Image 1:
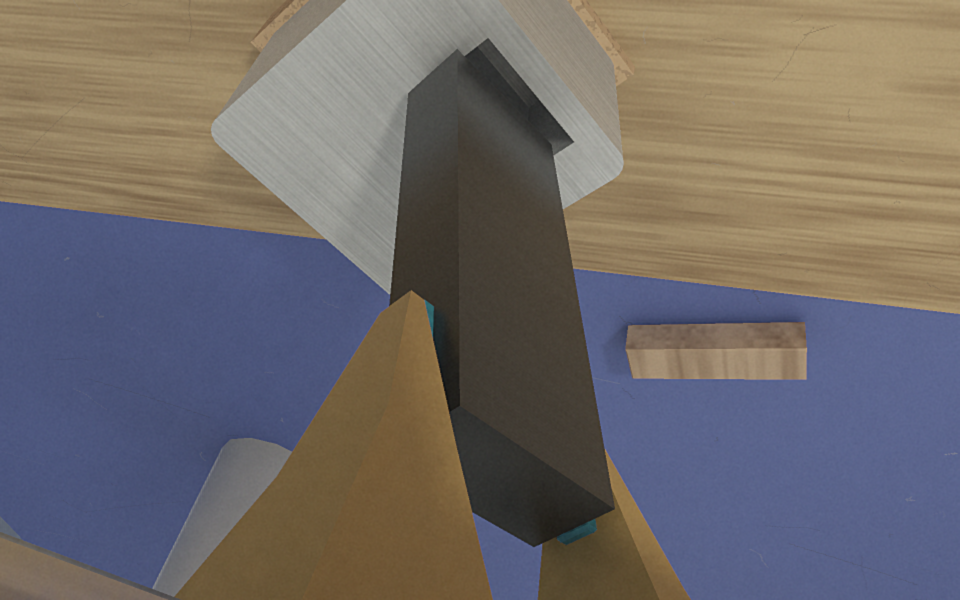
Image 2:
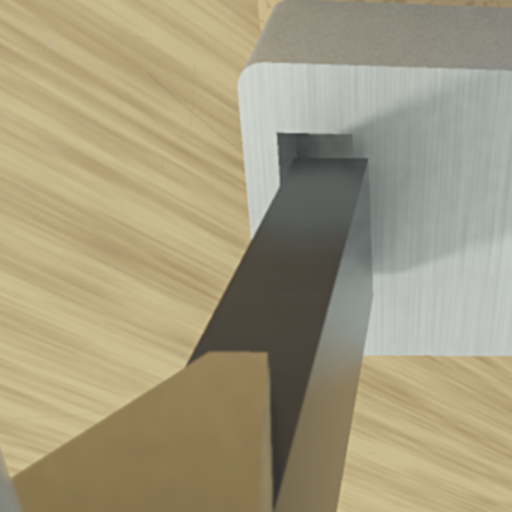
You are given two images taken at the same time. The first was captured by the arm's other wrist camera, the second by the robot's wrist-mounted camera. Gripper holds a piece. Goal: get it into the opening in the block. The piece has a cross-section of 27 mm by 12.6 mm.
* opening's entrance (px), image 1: (507, 110)
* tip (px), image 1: (481, 119)
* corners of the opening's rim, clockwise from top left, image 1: (436, 77), (488, 37), (574, 142), (523, 174)
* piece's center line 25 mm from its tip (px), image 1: (485, 194)
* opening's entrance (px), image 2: (317, 204)
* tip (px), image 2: (335, 230)
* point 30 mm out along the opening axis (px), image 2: (302, 299)
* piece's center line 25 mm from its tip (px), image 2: (314, 300)
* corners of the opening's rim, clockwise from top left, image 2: (276, 132), (352, 134), (353, 268), (284, 267)
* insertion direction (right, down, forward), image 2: [-0.06, -0.54, 0.84]
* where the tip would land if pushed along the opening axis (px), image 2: (336, 219)
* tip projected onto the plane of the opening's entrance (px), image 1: (483, 109)
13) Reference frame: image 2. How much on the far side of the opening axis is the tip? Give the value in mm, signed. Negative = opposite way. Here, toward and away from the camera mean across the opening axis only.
2.6
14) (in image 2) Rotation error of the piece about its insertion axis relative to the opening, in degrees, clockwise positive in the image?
-2
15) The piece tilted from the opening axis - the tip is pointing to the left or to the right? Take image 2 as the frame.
right
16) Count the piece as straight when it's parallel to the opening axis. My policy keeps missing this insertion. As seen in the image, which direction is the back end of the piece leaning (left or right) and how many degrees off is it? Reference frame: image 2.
Left, 5 degrees
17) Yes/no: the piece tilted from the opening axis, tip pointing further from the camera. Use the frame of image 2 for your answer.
yes
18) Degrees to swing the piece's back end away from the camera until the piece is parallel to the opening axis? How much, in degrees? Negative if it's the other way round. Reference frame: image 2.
4
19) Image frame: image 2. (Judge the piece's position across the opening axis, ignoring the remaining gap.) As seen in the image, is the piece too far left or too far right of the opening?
Too far right
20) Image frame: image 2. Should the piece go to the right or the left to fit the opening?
It should go to the left.
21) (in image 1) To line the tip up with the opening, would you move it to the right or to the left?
right
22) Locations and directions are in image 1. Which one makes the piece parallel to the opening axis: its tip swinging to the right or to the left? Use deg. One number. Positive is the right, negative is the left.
6
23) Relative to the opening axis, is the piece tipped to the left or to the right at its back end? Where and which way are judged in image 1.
right
